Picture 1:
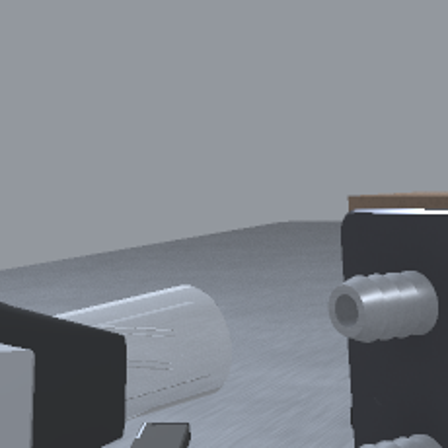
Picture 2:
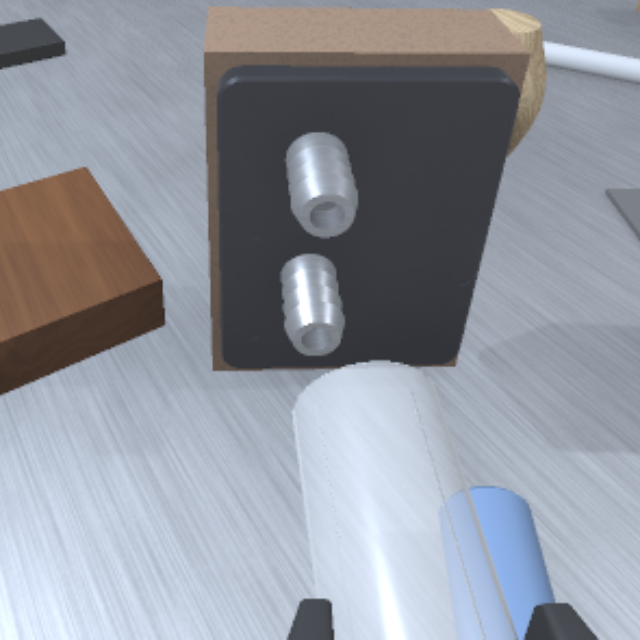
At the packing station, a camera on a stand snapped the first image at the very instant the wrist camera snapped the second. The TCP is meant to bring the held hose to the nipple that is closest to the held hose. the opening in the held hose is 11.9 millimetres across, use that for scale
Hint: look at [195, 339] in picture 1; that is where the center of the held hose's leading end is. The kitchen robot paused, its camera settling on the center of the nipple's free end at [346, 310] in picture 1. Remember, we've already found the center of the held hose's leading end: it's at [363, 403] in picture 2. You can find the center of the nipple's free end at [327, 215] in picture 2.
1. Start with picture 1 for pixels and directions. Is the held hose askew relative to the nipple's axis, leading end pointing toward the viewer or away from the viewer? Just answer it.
away
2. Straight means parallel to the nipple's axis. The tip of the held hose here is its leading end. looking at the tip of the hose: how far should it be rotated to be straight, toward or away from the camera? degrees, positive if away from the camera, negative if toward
-3°
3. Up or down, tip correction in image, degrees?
Down 6°
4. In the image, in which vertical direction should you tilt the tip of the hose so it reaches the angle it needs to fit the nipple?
Down
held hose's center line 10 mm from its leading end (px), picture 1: [148, 352]
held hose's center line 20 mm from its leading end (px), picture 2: [408, 597]
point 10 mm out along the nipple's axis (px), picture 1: [303, 316]
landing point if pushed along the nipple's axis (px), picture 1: [349, 320]
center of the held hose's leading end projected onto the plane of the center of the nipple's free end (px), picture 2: [330, 223]
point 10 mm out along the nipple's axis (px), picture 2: [334, 257]
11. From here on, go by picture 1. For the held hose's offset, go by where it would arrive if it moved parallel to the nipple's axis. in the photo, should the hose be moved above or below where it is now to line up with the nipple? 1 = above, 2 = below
1
